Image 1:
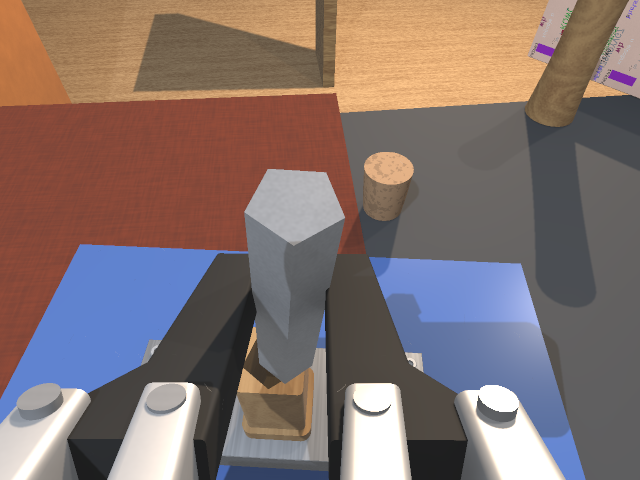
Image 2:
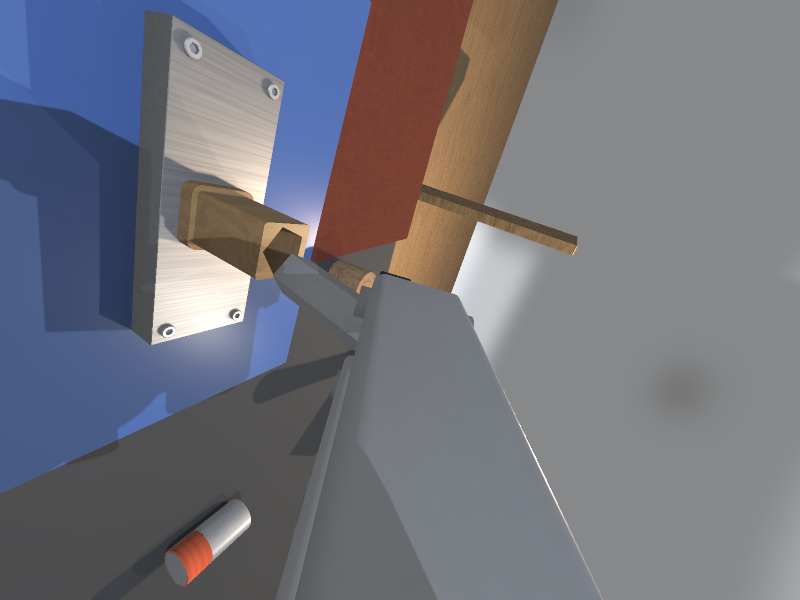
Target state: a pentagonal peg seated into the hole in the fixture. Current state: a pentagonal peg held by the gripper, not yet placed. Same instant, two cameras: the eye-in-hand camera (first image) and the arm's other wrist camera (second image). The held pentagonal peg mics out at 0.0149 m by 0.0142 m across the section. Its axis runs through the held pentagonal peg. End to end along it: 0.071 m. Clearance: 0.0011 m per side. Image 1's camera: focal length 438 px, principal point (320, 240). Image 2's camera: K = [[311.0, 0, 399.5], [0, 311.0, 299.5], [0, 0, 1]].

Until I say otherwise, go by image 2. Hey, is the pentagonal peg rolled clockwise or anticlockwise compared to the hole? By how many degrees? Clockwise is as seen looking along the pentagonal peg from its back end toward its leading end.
anticlockwise, 3 degrees
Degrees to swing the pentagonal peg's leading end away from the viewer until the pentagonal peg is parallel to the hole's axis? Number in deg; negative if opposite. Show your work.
If it were straight, the pentagonal peg would be seen about 52° from end-on
It's seen about 49° from end-on
Its back end leans 52 - 49 = 3° toward the viewer, so its leading end points away from the viewer
Answer: -3
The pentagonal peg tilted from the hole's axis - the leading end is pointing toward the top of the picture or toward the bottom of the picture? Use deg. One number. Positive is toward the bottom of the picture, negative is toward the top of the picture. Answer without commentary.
-7
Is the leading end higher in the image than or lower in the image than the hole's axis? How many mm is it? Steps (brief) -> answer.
Leading end at (292, 273), hole at (284, 251)
Gap along the axis ≈ 7.7 mm
Pushed straight in, it lands at (276, 264)
Its miss has a component of 15.4 px toward the bottom of the picture
Scale that way ≈ 2.83 px/mm
Offset = 15.4 / 2.83 = 5.4 mm
Answer: lower, 5.4 mm
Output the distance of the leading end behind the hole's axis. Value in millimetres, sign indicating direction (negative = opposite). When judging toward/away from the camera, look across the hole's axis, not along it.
-0.1
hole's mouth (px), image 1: (272, 359)
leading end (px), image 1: (286, 356)
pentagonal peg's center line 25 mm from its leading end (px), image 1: (288, 321)
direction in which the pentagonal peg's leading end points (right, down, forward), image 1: [-0.08, 0.55, 0.83]
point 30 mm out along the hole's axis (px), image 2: (351, 285)
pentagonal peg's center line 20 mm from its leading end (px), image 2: (332, 302)
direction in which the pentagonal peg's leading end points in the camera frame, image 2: [-0.77, -0.51, 0.39]
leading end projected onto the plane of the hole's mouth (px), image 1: (287, 367)
